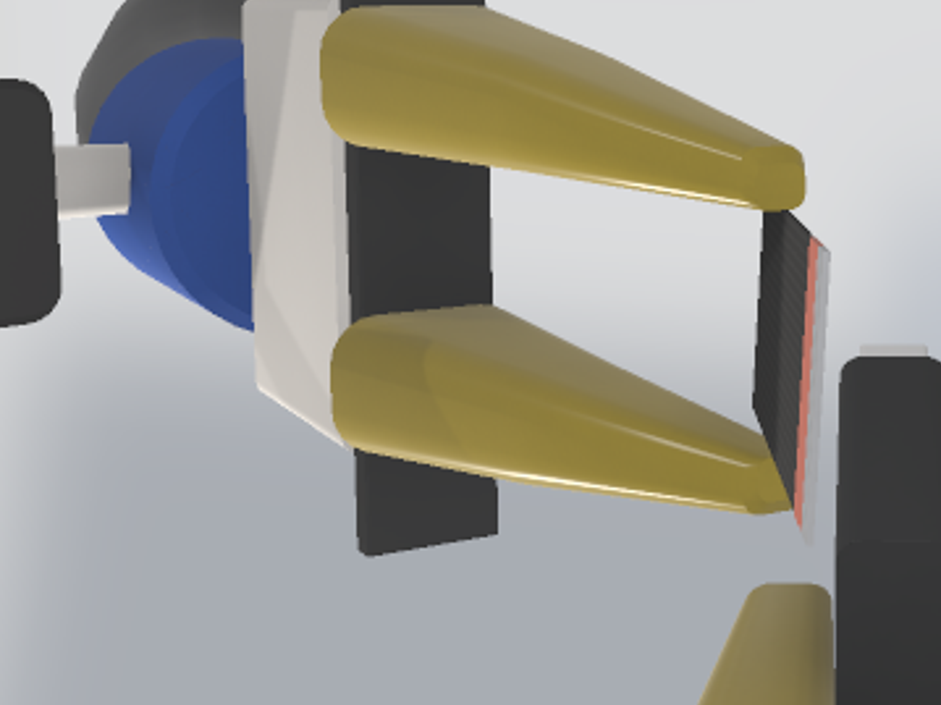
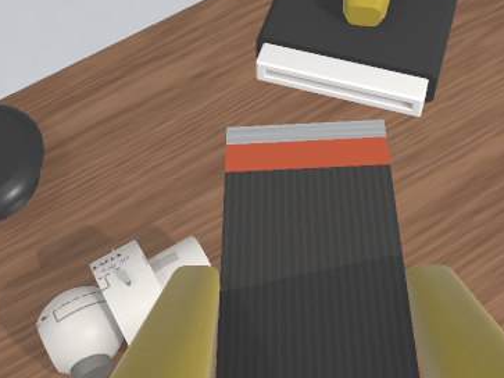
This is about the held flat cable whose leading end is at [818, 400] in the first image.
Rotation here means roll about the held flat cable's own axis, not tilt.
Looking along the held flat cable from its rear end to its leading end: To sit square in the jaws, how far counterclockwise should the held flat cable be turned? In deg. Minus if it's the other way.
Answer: -4
